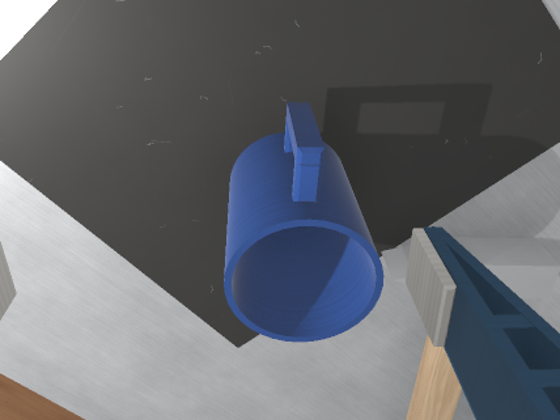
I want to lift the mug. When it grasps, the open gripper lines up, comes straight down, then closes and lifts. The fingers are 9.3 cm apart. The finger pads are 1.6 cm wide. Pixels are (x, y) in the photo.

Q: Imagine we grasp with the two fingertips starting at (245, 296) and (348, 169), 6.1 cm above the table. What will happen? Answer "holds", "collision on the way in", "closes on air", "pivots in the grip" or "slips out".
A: holds
